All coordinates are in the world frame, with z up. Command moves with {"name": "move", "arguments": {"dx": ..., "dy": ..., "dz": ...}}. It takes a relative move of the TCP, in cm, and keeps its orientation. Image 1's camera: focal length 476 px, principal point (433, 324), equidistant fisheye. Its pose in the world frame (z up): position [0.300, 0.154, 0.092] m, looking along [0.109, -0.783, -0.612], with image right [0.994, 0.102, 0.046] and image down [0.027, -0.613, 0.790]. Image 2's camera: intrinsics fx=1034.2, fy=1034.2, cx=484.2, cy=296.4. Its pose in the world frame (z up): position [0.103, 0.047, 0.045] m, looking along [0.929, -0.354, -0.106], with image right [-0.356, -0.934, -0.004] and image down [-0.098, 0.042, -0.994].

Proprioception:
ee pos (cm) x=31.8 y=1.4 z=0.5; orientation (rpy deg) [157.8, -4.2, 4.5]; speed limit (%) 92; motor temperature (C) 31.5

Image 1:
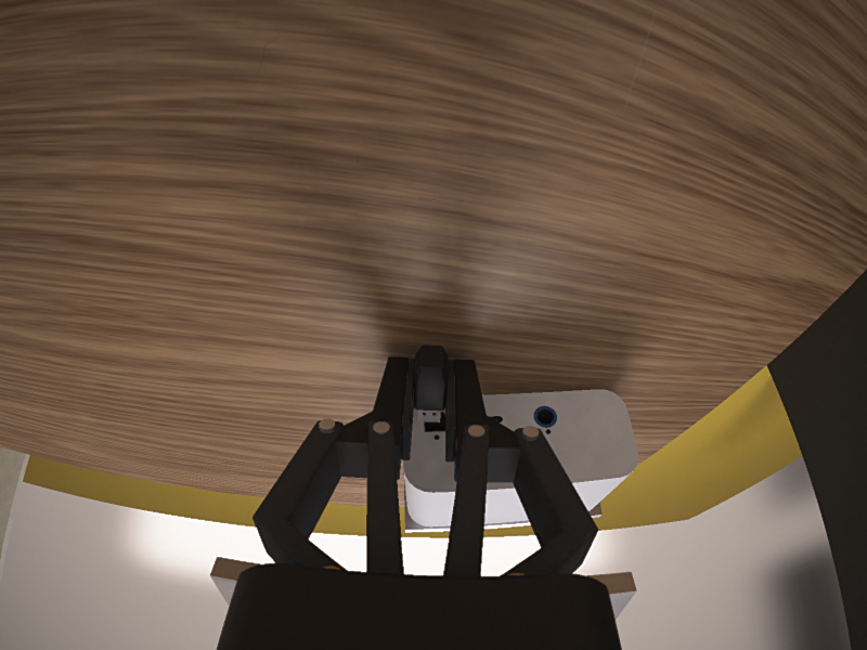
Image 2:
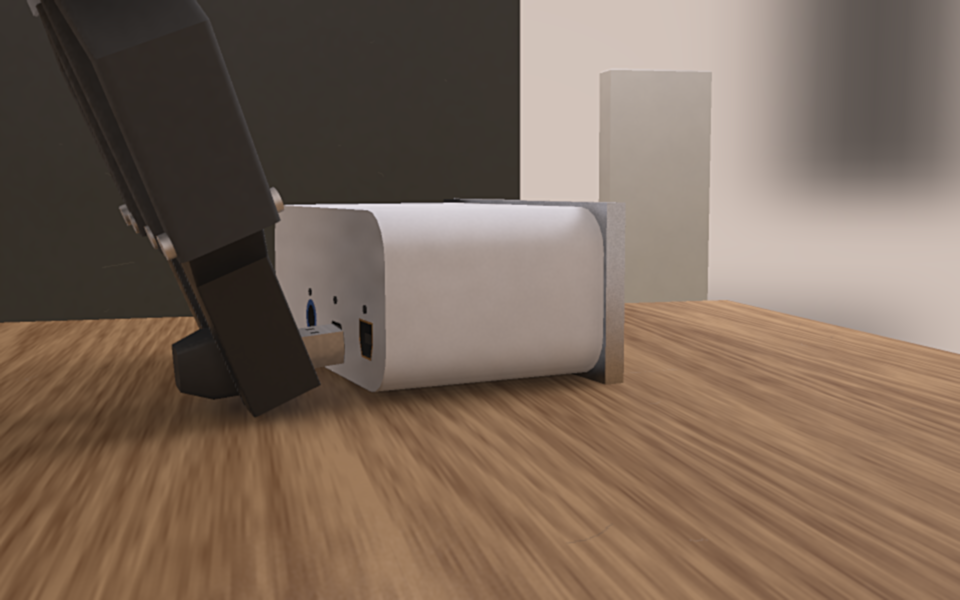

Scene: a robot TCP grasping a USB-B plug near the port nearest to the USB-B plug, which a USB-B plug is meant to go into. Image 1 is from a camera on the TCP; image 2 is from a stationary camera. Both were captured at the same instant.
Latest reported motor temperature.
31.5 C
